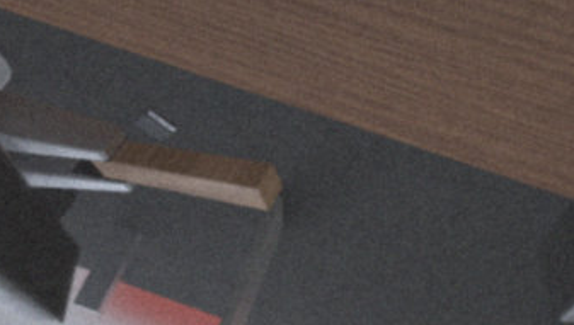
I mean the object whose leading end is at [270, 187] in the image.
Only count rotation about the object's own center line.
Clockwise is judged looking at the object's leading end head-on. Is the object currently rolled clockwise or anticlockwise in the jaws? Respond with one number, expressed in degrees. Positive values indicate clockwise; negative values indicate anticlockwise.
0
